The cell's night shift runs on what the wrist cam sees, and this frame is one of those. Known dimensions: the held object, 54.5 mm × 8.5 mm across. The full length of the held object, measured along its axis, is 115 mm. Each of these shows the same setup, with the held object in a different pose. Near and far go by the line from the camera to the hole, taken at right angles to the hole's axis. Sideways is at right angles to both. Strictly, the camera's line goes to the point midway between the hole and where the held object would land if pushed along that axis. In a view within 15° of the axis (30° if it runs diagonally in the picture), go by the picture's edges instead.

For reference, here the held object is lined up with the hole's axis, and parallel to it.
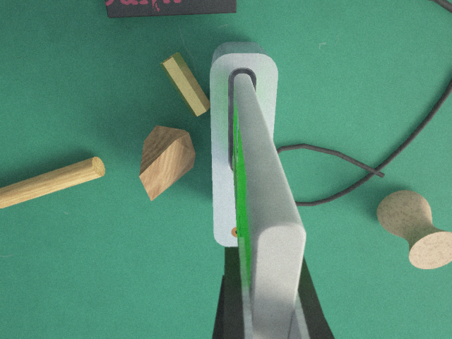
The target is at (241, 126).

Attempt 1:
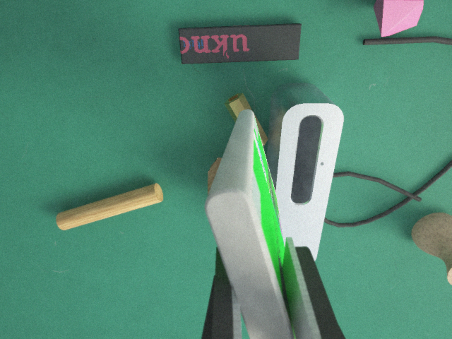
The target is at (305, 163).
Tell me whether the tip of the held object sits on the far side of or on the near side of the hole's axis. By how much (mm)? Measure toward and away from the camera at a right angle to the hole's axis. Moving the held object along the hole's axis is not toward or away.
Near side, 19.2 mm
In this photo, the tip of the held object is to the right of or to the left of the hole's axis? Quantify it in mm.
Left, 23.8 mm

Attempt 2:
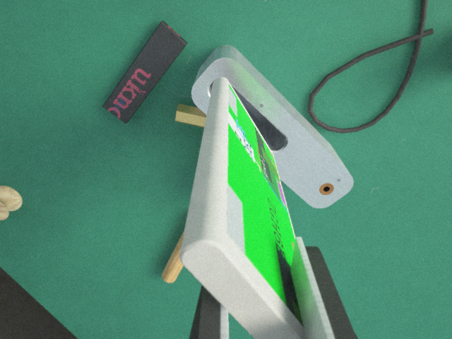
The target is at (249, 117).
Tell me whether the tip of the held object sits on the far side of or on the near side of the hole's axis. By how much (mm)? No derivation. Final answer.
Near side, 3.9 mm
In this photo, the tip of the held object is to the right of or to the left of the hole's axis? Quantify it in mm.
Left, 2.9 mm

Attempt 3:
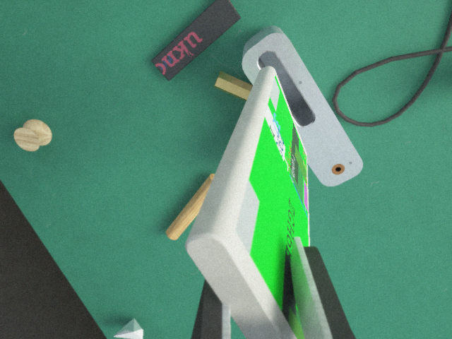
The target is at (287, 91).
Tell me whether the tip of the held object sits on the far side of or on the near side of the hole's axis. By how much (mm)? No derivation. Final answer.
Near side, 4.2 mm
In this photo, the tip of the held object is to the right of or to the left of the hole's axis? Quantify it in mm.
Left, 6.2 mm
